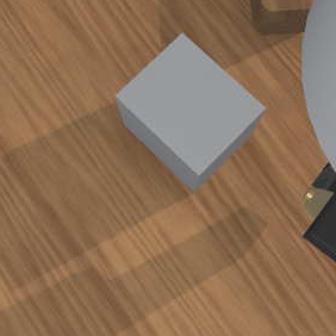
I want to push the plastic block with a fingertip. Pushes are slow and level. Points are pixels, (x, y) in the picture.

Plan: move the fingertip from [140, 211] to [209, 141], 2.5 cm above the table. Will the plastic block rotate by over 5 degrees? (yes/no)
yes
